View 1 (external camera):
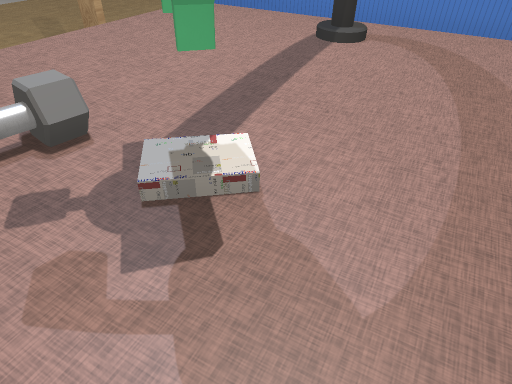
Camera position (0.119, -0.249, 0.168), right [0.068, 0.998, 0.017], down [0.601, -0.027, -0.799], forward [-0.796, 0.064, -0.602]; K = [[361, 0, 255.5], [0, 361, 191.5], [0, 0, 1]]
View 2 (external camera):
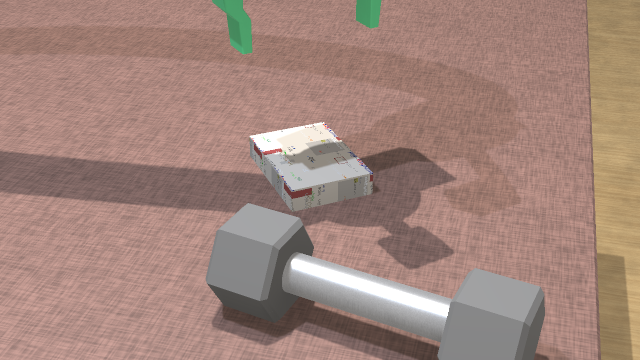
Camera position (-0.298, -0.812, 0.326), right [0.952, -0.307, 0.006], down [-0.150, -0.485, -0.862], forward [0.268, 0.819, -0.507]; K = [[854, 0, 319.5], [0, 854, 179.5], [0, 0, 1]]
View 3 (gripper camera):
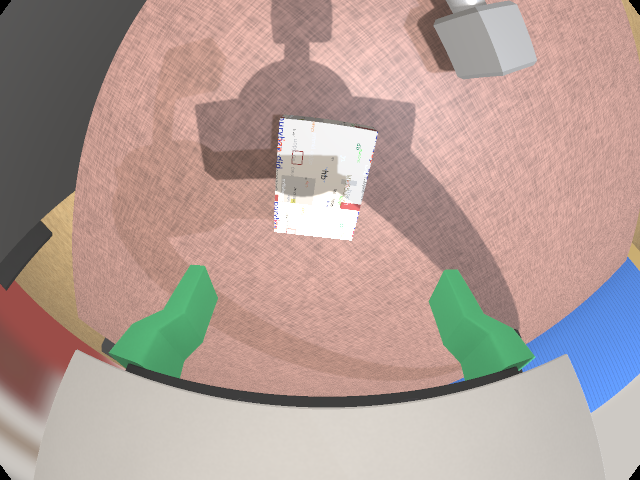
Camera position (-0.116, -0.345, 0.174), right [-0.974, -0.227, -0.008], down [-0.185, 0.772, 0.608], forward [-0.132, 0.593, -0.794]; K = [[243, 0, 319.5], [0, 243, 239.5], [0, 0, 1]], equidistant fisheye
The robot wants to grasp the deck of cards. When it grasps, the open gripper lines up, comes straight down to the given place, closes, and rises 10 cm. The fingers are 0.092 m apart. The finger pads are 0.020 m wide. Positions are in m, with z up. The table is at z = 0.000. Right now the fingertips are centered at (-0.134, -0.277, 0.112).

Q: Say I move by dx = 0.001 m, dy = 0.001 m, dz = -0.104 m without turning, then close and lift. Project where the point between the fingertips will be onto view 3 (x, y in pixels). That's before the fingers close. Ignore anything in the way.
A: (322, 180)

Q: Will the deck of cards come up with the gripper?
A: Yes.

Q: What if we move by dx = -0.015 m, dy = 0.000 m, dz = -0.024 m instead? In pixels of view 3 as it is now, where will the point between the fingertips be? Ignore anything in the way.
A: (356, 255)

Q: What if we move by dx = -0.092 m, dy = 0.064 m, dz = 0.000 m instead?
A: (430, 362)

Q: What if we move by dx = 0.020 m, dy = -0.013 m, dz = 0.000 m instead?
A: (276, 253)

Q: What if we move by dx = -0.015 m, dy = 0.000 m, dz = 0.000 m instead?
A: (362, 294)

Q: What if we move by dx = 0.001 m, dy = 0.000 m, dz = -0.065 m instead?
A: (322, 204)

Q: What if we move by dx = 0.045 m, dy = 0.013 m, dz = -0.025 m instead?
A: (229, 250)

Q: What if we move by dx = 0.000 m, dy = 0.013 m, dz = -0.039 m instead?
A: (318, 250)

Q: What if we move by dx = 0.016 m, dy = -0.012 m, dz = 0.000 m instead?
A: (287, 258)
